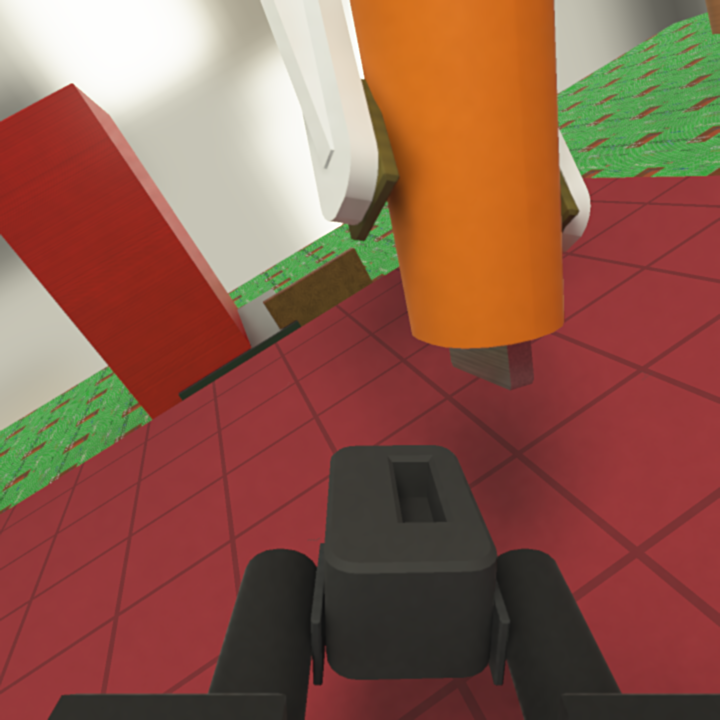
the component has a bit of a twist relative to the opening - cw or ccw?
ccw

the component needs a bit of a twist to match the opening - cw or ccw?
cw

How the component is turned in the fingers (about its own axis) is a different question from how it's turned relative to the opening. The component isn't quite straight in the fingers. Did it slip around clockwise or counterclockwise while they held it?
It slipped around clockwise, 1.8 degrees.

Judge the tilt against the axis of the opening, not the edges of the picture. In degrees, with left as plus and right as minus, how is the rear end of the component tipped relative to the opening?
+9.5°

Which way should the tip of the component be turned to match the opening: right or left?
Left

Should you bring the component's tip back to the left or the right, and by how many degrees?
The left, 9.5°

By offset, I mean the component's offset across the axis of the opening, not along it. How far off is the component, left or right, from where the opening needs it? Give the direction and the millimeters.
10 mm right

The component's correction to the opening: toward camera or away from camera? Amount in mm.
Toward camera, 5 mm.

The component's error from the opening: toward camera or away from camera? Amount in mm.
Away from camera, 5 mm.

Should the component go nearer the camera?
Yes
